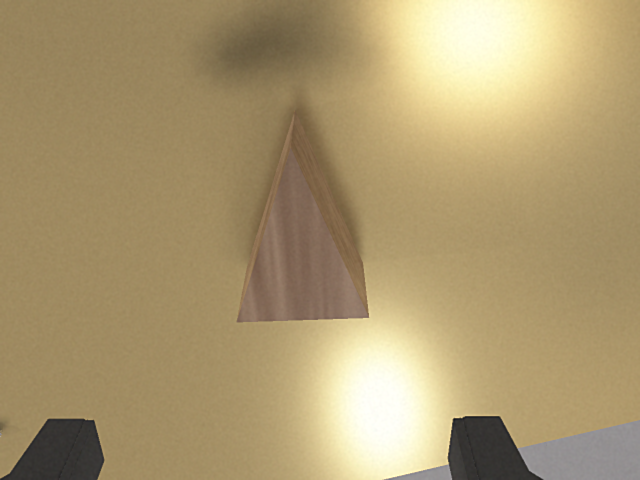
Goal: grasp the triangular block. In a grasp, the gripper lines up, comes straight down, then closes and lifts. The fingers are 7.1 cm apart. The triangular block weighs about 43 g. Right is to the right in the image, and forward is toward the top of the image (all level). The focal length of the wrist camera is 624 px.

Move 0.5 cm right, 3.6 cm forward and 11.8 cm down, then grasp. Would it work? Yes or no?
No
